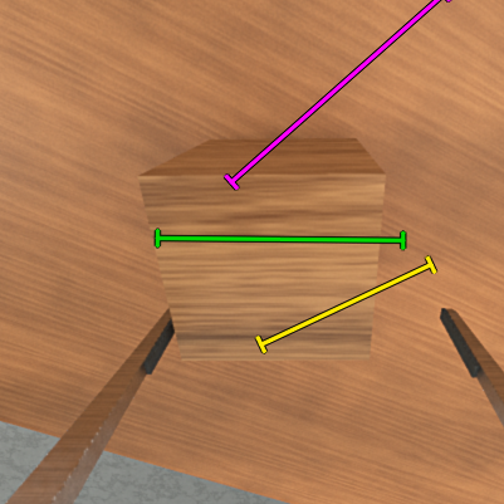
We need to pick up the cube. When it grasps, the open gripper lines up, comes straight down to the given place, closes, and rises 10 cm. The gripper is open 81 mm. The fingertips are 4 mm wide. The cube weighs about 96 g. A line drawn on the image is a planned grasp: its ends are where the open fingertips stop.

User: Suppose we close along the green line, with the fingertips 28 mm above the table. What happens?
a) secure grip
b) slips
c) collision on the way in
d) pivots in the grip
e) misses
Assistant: a
